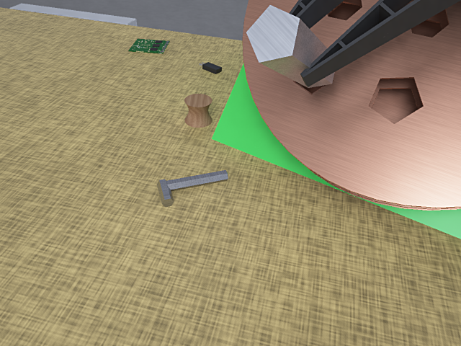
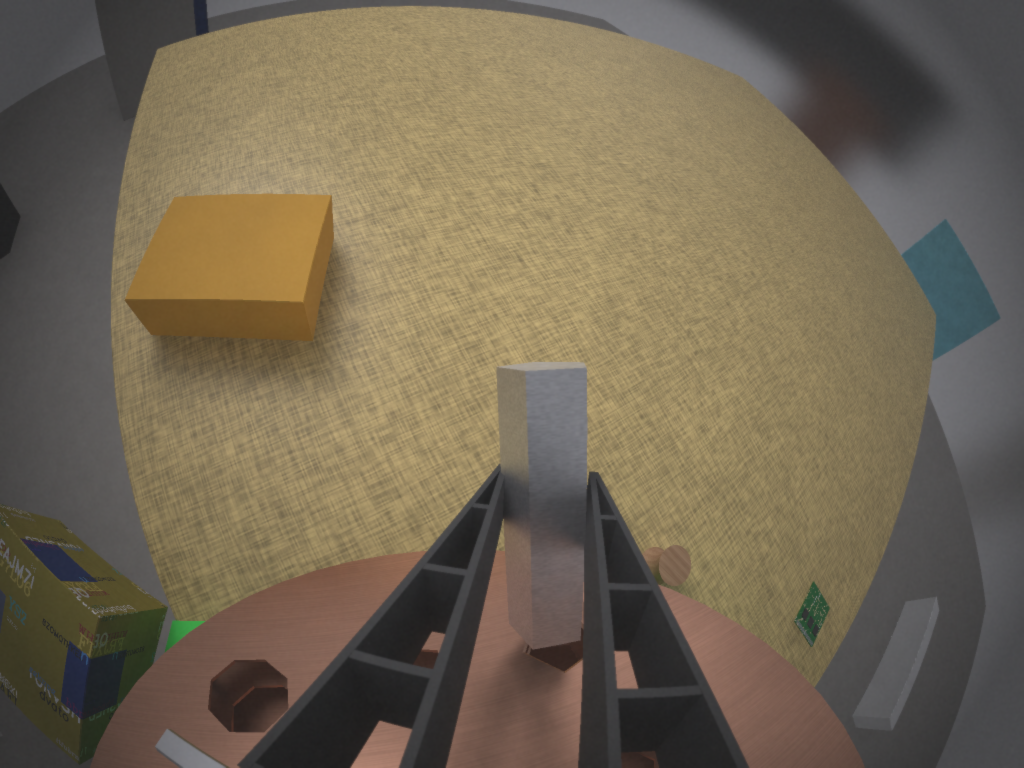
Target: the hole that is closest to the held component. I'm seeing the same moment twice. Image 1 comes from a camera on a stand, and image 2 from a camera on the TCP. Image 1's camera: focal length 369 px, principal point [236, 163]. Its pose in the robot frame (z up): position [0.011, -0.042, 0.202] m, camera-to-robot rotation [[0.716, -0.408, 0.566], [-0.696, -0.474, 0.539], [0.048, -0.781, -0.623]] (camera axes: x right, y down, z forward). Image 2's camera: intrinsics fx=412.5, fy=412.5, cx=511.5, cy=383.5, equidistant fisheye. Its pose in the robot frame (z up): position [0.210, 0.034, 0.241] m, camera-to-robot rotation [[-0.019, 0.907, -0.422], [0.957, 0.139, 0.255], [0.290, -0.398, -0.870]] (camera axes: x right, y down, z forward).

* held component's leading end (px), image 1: [318, 69]
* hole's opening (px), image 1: [313, 74]
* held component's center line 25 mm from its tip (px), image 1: [309, 62]
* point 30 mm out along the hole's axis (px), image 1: [306, 58]
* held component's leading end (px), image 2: [548, 624]
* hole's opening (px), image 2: [559, 640]
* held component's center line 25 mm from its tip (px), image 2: [548, 572]
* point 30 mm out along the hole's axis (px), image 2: [568, 594]
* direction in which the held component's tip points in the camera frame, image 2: [0.04, 0.99, 0.13]
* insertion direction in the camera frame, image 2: [-0.04, 0.94, 0.34]
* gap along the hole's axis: 14.6 mm
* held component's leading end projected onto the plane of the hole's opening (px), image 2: [544, 645]
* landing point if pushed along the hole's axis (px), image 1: [321, 77]
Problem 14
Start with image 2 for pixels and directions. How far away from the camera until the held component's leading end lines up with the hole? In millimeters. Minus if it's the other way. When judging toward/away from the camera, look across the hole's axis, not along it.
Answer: 3.6
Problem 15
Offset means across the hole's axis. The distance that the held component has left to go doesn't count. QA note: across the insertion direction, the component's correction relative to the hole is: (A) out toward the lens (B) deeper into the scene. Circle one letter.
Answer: B
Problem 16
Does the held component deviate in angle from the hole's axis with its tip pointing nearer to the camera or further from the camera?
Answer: nearer
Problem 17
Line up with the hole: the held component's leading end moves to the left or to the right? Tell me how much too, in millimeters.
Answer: 5.5 mm right
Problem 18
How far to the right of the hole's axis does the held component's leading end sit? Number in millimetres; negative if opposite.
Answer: -5.5
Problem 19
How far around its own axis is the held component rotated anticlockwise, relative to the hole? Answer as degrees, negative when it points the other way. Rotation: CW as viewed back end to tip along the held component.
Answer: -28.4
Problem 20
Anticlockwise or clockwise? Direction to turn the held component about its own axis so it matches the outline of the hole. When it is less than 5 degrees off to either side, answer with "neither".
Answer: anticlockwise
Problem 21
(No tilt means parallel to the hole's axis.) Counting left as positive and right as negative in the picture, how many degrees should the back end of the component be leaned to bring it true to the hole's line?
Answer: -6.7°
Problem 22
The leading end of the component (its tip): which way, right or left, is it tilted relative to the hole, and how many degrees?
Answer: Right, 6.7°
